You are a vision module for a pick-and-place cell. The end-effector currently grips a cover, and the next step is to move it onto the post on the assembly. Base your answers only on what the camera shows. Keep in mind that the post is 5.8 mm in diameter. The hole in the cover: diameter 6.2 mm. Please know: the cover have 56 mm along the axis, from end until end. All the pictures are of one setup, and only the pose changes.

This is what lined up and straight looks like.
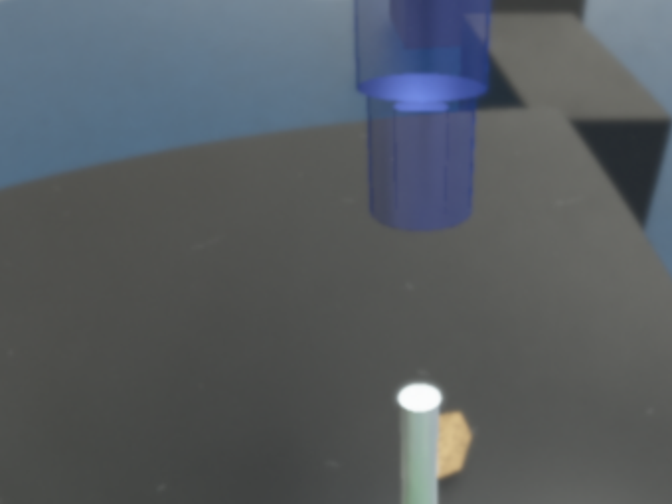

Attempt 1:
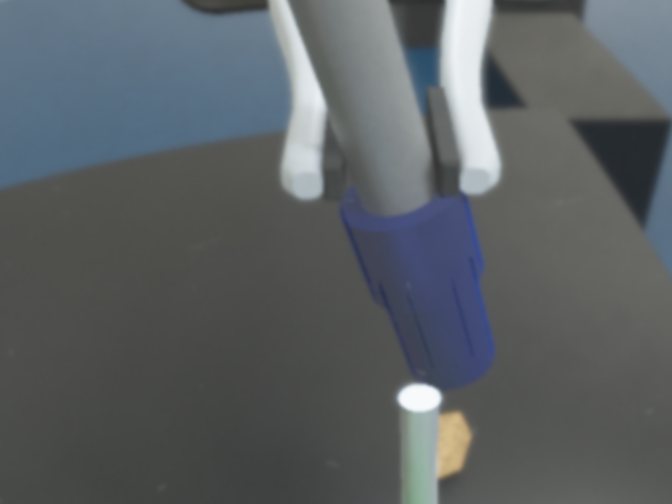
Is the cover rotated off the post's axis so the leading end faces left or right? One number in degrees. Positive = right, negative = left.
14
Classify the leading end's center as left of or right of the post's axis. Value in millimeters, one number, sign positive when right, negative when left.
4.6

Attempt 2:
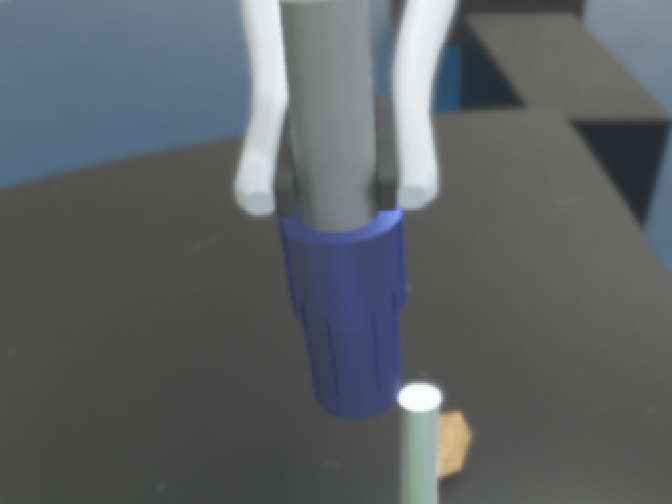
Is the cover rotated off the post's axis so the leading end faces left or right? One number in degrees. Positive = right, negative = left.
2
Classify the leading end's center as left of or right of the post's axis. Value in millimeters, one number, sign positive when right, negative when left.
-9.0

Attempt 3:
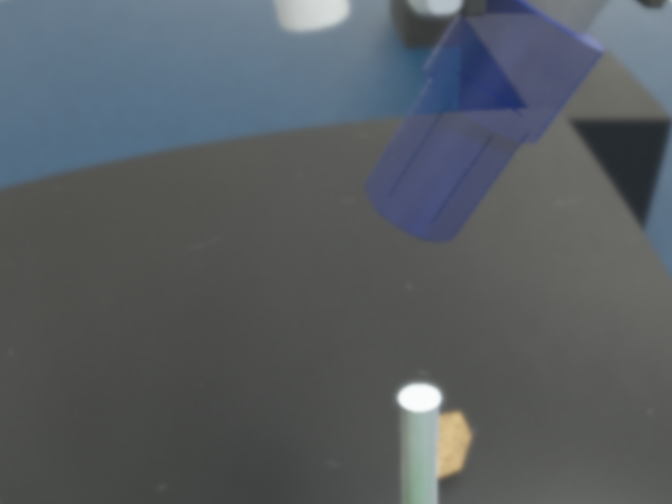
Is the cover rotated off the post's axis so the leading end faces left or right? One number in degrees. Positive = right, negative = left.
-29
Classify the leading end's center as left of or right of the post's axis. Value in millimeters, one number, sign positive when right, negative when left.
-1.2

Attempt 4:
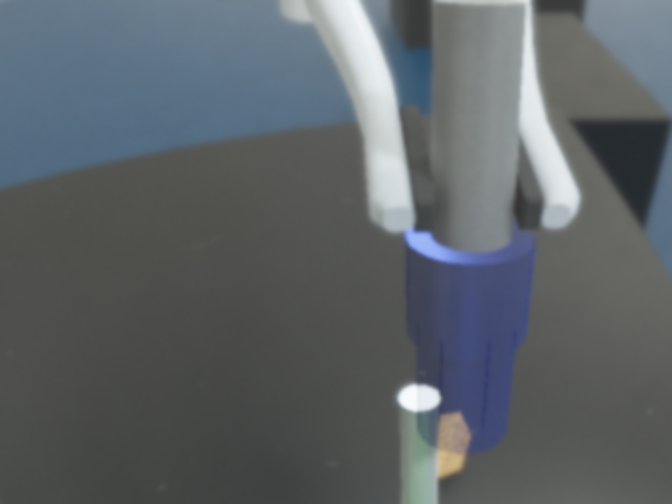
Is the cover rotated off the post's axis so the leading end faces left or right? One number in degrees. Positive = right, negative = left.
0
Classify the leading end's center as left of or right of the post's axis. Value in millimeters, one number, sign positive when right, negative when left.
6.0

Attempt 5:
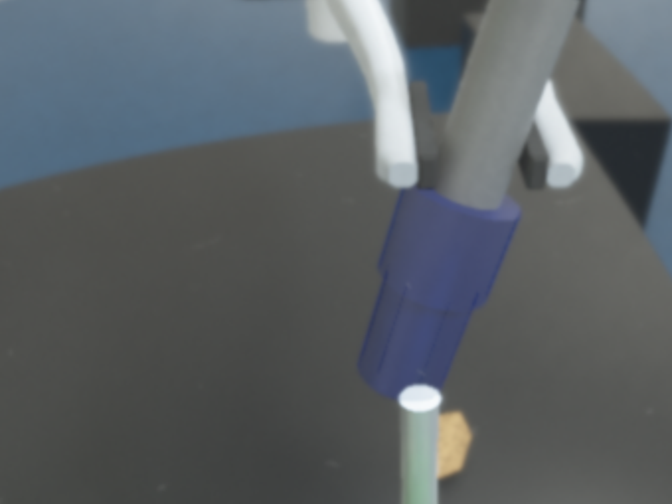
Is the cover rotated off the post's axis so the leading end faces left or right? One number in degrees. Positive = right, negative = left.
-17
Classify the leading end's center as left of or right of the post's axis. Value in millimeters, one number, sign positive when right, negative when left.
-2.9

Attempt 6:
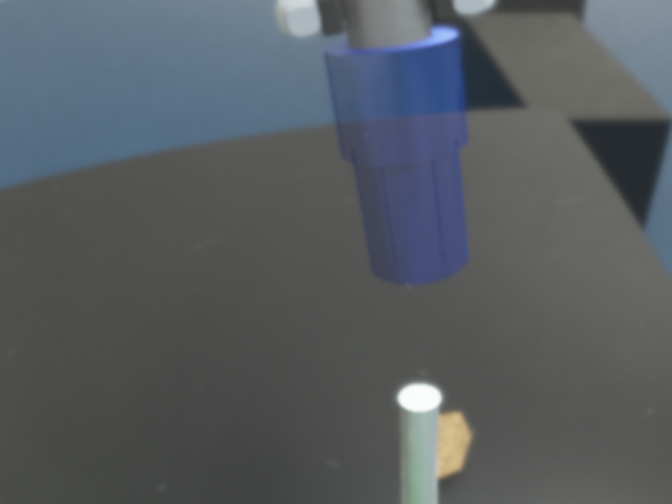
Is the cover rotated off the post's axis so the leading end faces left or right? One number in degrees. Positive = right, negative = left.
7
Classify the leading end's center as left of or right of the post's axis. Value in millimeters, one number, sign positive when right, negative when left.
-0.1

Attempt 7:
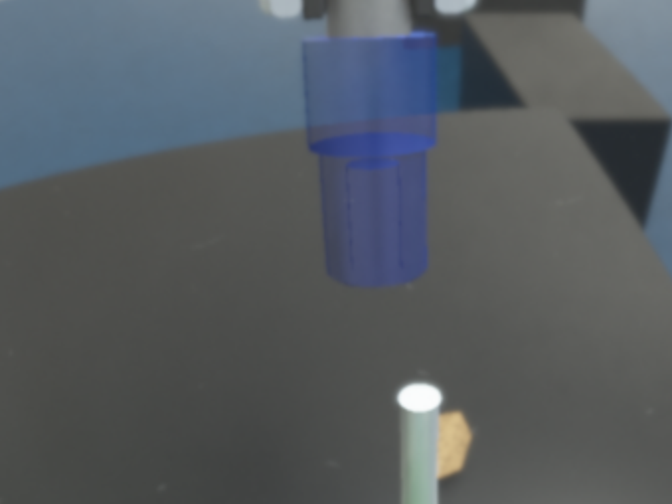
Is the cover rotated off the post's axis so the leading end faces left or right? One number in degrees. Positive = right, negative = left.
1
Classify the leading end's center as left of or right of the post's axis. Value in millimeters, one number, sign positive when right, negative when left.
-5.5
